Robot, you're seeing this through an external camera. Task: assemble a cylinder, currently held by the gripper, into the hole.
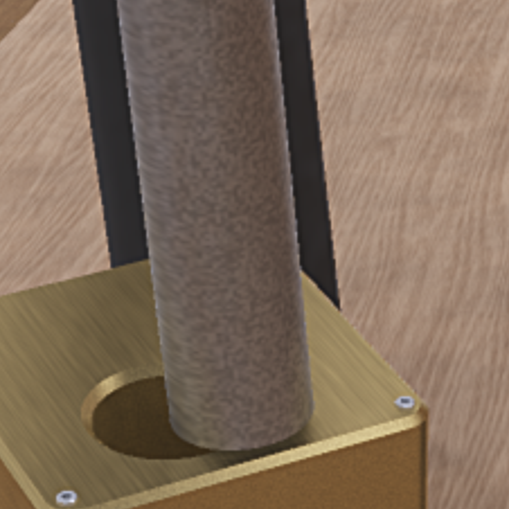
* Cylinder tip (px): [242, 412]
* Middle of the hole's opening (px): [169, 409]
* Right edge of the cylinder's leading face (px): [313, 405]
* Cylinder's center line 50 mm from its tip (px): [217, 193]
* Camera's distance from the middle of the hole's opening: 61.3 cm
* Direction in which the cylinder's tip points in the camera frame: [0.05, 0.87, 0.48]
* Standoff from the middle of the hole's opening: 2 mm
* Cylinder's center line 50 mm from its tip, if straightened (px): [236, 199]
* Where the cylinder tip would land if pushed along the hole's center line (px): [242, 418]
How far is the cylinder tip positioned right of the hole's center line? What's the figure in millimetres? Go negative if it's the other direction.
15
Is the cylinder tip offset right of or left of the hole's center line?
Right
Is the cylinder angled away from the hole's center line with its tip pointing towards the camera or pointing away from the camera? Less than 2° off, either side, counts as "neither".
Towards
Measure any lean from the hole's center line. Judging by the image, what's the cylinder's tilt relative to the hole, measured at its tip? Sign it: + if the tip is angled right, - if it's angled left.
4°
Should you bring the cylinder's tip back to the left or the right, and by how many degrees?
The left, 4°
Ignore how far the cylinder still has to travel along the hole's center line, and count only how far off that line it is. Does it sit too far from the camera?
No.
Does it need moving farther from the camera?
Yes.
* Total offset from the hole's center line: 15 mm
